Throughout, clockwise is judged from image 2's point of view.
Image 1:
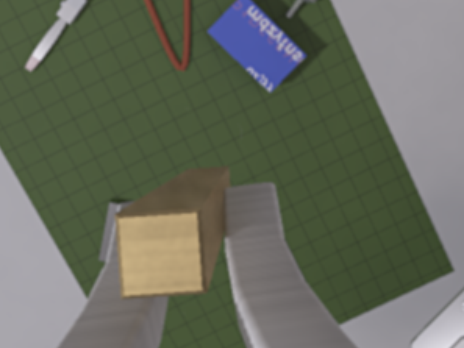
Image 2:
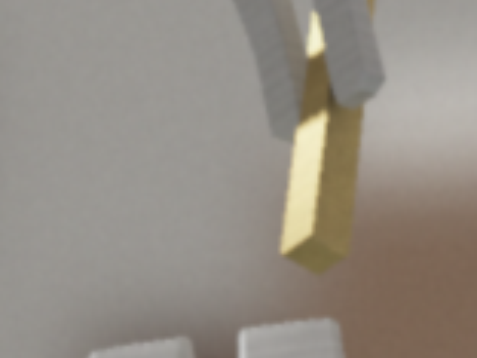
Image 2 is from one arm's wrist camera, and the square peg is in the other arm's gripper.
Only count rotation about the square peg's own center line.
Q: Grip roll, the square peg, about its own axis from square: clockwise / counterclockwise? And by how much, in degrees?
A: counterclockwise, 4°
